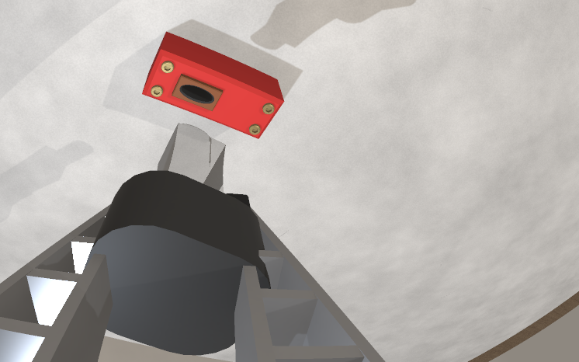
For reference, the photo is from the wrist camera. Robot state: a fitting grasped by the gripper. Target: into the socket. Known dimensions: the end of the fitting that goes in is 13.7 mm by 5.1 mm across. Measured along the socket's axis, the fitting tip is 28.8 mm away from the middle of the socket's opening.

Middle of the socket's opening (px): [197, 94]
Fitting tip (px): [194, 132]
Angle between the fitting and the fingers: 7.4°
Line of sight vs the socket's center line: 29.3°
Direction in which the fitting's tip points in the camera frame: [0.02, -0.56, 0.83]
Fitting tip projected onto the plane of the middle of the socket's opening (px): [196, 94]
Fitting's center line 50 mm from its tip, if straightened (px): [188, 240]
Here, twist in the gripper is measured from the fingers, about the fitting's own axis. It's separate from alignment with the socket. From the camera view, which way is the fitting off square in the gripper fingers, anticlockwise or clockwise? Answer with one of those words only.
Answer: clockwise
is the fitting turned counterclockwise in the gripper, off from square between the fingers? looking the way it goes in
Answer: no
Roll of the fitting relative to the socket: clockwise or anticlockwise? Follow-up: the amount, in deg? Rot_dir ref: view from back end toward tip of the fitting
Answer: Clockwise, 1.6°
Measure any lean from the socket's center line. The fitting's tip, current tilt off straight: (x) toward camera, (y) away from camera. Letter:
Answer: y
